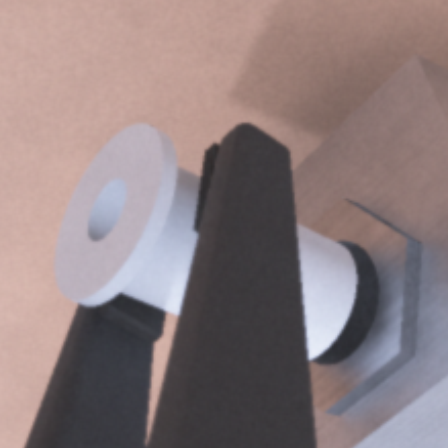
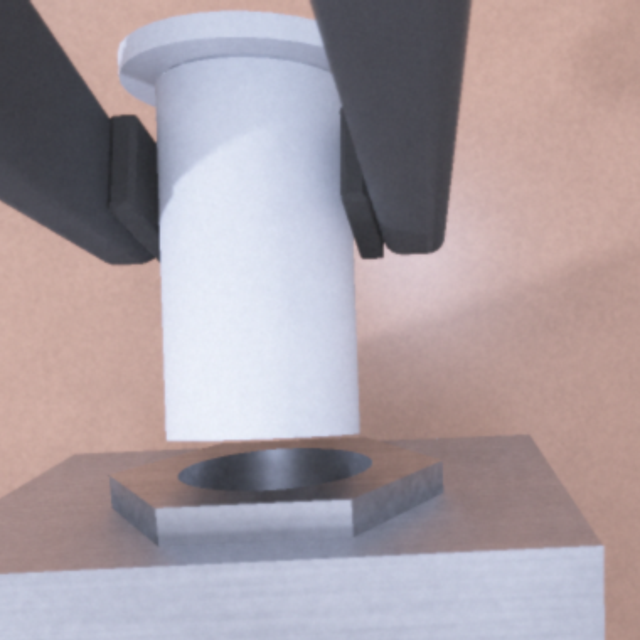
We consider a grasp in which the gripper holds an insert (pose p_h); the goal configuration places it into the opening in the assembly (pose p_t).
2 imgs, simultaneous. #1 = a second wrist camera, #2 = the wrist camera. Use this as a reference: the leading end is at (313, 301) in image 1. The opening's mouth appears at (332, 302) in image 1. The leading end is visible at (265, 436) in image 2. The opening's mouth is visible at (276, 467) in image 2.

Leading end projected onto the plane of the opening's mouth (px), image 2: (267, 467)
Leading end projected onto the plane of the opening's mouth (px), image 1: (328, 305)
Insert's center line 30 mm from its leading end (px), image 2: (254, 101)
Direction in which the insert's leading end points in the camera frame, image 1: [0.74, 0.40, 0.54]

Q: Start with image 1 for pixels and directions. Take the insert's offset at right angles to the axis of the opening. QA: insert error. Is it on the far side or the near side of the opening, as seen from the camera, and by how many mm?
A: Far side, 0.6 mm

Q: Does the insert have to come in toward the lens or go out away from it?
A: in
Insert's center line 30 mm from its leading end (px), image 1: (129, 220)

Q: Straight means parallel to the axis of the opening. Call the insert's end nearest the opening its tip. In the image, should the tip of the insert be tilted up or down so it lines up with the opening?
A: up

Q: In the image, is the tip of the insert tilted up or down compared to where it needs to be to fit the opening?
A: down

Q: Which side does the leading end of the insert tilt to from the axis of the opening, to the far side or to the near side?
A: Near side

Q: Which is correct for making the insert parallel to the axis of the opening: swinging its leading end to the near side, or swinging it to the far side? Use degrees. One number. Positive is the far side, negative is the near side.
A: 6.2
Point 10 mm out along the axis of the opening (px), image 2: (269, 356)
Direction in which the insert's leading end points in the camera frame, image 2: [0.03, 1.00, 0.00]
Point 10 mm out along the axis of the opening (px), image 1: (279, 287)

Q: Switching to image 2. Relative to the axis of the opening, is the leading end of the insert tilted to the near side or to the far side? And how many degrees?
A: Near side, 9.0°
